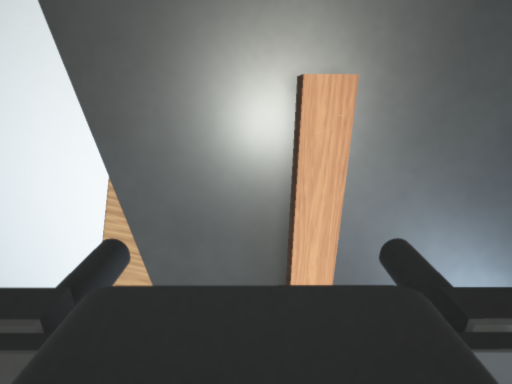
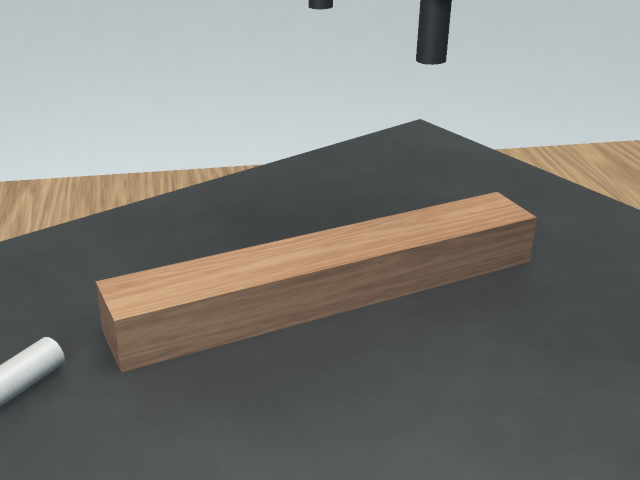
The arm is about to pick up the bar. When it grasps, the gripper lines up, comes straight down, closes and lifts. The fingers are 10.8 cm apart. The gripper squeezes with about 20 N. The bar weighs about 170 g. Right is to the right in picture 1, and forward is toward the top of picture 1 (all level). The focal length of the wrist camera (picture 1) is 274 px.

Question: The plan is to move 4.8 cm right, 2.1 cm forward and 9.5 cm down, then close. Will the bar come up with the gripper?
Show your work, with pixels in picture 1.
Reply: Open fingertips: [246, 157] and [393, 157]
Their height above the table: 3.5 cm
Way in: clear.
Between the pads: nothing. They close 0.5 cm short of it.
Answer: No.
